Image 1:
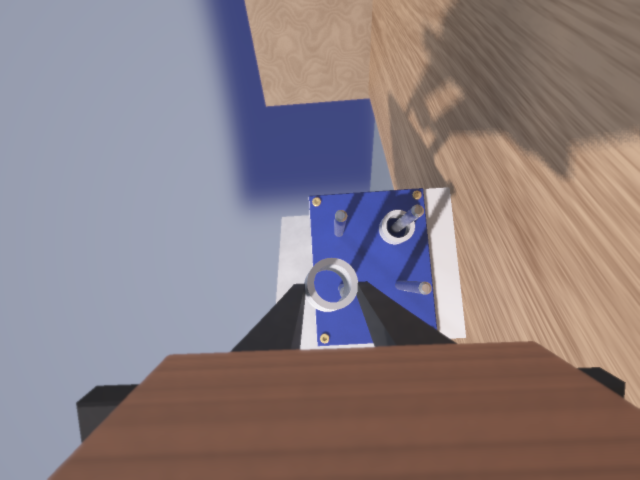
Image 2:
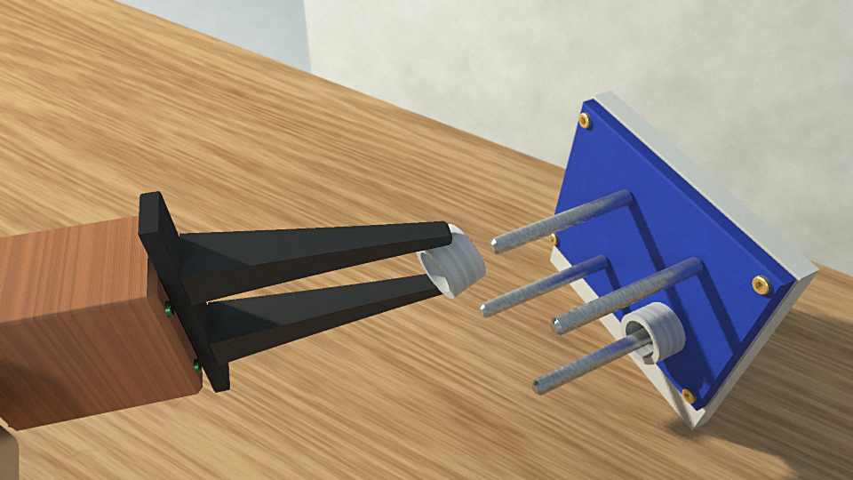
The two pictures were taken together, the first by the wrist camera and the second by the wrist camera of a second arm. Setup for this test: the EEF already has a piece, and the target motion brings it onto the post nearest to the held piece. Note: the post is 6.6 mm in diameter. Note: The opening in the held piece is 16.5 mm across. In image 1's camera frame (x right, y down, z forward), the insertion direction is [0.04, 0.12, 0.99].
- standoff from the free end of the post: 14 mm

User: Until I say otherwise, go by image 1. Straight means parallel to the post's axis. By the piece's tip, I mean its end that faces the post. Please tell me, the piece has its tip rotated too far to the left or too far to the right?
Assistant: Too far to the left.

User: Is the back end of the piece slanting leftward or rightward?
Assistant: It slants rightward.
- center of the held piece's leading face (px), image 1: (327, 287)
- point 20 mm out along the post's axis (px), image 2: (444, 265)
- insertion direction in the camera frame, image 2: [0.89, -0.32, 0.34]
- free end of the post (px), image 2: (491, 248)
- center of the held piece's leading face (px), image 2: (466, 250)
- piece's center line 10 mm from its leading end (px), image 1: (331, 284)
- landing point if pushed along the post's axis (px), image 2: (499, 237)

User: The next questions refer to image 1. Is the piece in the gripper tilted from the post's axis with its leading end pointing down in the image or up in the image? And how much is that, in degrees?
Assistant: 9° down

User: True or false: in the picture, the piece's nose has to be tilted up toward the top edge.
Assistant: True

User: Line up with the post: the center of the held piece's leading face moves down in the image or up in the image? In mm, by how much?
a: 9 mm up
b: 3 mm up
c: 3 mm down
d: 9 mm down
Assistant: c

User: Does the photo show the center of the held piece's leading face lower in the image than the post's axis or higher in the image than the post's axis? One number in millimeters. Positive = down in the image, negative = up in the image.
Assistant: -3
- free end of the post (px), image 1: (346, 292)
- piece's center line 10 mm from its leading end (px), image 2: (443, 265)
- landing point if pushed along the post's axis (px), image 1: (327, 286)
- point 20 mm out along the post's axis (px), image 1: (348, 294)

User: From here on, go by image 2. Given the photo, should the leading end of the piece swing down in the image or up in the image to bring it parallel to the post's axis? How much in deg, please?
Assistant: 14° down

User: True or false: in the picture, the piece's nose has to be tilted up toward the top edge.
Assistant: False
